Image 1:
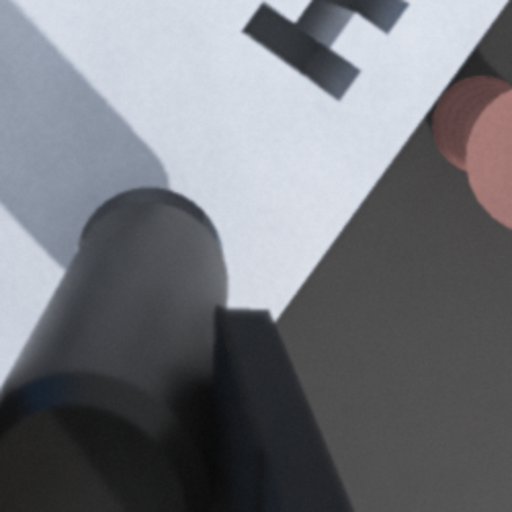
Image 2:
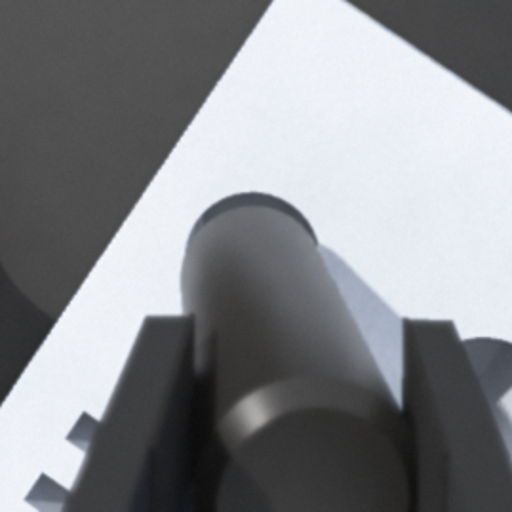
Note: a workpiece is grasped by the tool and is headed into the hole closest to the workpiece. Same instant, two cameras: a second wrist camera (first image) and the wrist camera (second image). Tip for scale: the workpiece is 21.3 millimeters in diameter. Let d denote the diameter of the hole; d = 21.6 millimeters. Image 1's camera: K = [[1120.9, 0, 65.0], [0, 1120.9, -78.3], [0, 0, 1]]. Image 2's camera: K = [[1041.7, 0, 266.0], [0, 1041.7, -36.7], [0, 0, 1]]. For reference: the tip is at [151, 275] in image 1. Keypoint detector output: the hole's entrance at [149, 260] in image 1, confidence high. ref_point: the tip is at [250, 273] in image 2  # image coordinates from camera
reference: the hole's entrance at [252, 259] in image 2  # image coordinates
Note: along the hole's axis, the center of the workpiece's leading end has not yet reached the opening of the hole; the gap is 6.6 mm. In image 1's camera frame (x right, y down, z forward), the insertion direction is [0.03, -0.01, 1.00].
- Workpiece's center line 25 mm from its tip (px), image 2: [267, 335]
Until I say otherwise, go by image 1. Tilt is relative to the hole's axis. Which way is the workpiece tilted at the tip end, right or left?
Right
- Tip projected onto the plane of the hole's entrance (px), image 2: [252, 260]
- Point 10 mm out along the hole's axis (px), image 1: [152, 283]
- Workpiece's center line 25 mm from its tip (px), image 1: [132, 339]
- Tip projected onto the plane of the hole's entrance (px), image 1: [149, 260]
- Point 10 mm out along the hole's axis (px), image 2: [249, 279]
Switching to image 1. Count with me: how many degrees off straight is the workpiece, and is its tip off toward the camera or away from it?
2 degrees, away from the camera.
